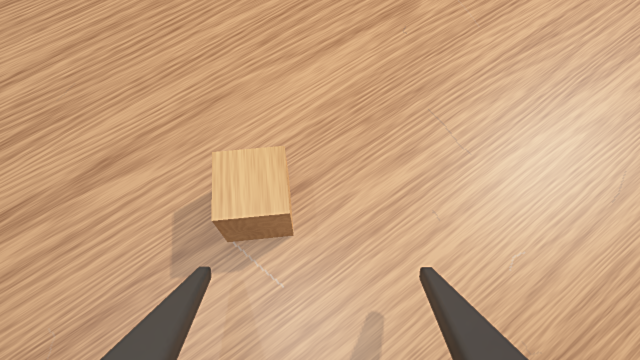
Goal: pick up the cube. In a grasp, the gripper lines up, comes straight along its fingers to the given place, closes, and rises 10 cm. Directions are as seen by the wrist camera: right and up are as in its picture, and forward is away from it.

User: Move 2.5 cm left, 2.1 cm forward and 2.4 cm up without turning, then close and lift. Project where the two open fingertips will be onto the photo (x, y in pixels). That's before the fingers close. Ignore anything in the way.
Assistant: (160, 195) and (340, 196)

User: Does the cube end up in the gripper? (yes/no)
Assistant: yes

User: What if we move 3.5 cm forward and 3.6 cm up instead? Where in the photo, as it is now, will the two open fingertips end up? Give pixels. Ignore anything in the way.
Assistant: (234, 167) and (398, 168)

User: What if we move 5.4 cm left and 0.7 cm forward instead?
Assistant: (61, 267) and (260, 268)

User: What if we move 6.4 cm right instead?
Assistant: (404, 272) and (611, 272)

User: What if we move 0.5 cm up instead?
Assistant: (211, 258) and (419, 258)
